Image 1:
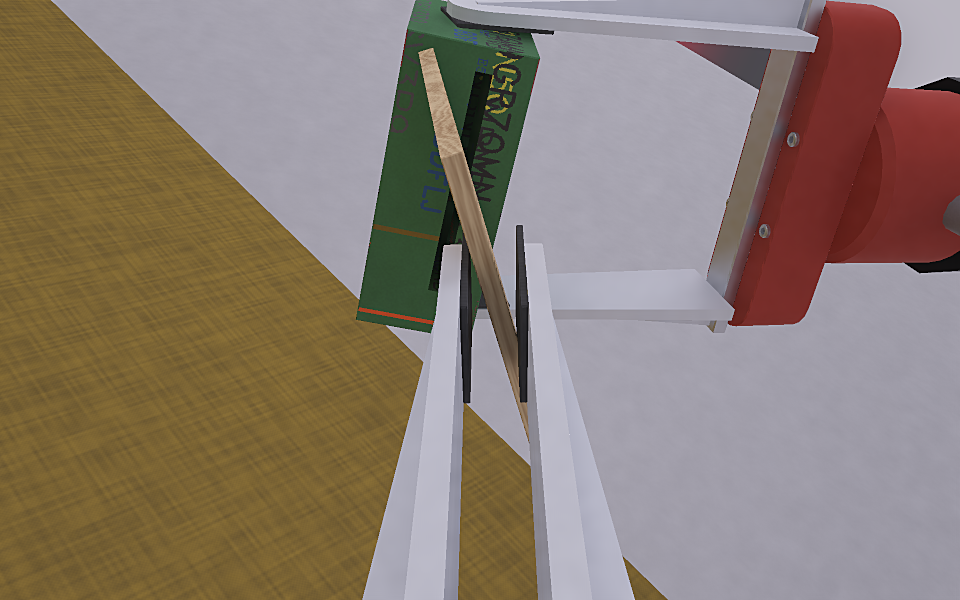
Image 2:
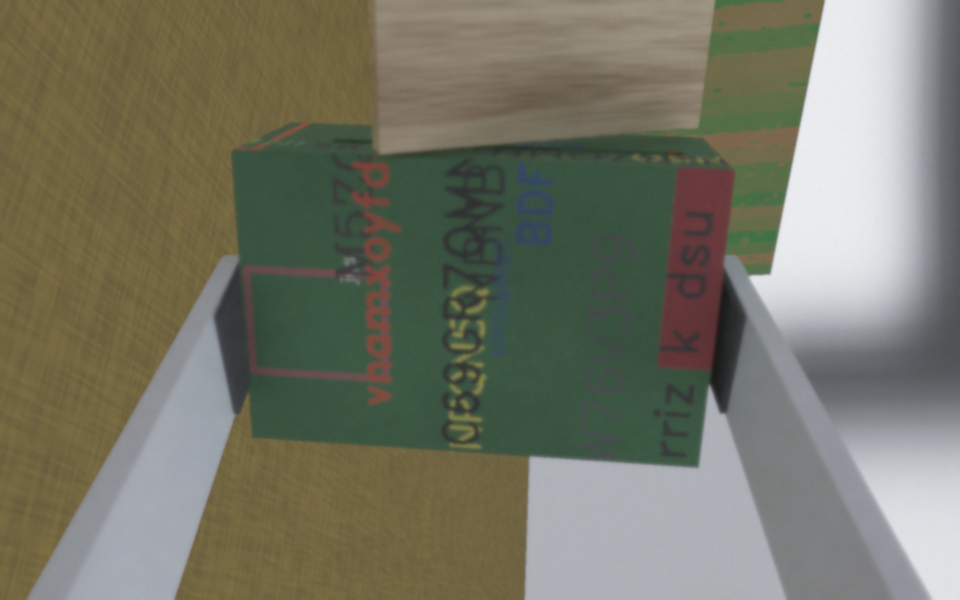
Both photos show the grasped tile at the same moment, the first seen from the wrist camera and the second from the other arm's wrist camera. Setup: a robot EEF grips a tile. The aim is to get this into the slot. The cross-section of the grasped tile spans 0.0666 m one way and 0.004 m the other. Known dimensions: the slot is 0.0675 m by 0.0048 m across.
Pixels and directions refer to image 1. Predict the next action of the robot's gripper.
Swing the tile's rear end 5° to the left, pivoting on its leading end. Roll it 28° clockwise, as seen from its rear end. Shift the tile 1 mm to the left and 8 mm away from the viewer. Then push it straight in.

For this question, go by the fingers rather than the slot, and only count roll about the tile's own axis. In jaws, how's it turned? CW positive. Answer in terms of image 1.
-14°

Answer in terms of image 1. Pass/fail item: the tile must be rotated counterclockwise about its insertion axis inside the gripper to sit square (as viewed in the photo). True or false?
False
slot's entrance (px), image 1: (458, 189)
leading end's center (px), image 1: (460, 165)
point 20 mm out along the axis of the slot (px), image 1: (458, 215)
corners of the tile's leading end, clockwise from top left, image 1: (418, 52), (432, 47), (497, 265), (484, 269)
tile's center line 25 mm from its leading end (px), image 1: (469, 198)
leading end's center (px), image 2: (545, 138)
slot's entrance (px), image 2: (505, 147)
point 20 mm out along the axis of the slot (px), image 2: (508, 37)
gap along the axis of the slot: 2 mm
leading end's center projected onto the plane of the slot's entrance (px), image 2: (545, 148)
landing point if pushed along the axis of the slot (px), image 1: (460, 163)

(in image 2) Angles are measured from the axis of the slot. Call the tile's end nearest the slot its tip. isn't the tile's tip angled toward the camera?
no
